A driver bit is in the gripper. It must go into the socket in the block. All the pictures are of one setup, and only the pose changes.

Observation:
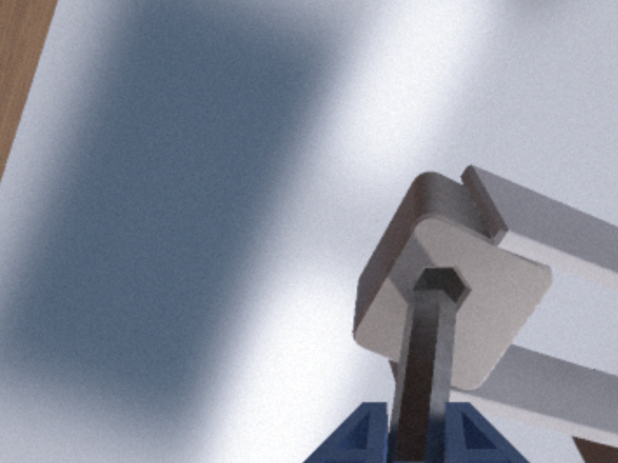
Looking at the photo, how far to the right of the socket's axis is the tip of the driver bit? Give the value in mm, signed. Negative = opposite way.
-1.2
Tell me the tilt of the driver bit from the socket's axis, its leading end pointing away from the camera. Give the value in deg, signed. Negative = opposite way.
-9
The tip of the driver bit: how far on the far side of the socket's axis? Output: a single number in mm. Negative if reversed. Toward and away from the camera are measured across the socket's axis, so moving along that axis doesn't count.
2.1

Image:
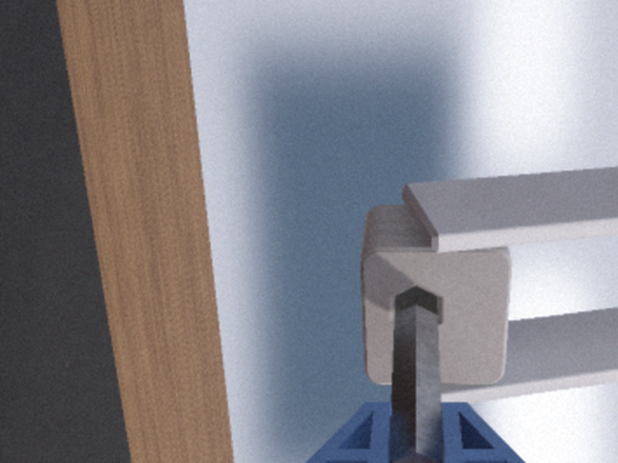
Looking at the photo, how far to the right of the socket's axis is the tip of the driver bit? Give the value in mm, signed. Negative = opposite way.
0.0
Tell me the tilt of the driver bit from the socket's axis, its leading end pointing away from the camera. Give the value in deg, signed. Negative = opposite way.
0
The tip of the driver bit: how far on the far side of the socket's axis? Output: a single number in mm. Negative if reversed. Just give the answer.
0.0
